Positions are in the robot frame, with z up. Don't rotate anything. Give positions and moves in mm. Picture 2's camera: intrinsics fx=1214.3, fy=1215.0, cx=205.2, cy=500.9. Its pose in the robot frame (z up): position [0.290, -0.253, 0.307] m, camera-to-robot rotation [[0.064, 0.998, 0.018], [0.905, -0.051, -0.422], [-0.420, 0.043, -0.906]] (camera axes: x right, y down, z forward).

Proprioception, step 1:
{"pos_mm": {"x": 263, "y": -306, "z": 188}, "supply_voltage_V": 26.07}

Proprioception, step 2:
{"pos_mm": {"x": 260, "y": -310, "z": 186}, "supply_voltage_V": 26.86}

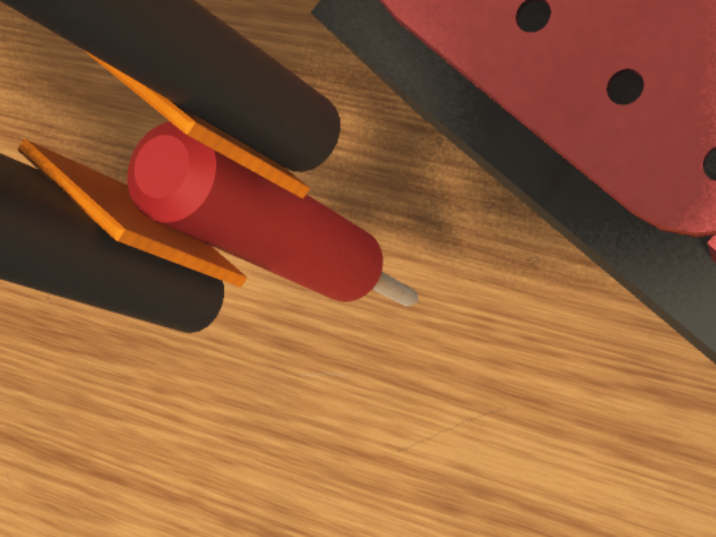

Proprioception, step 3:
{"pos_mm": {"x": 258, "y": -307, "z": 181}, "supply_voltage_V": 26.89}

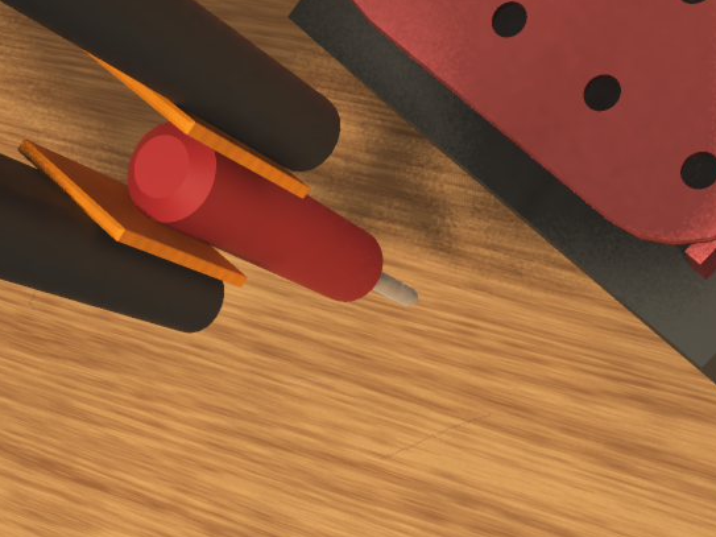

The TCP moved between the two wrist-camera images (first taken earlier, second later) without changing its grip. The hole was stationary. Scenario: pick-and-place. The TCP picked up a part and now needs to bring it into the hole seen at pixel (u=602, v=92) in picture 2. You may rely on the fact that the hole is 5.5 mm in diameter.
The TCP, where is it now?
{"x": 258, "y": -307, "z": 181}
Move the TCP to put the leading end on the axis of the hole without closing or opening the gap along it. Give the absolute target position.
{"x": 230, "y": -277, "z": 181}
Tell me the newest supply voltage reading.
26.89 V
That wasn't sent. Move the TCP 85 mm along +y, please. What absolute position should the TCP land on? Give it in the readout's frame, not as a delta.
{"x": 258, "y": -222, "z": 181}
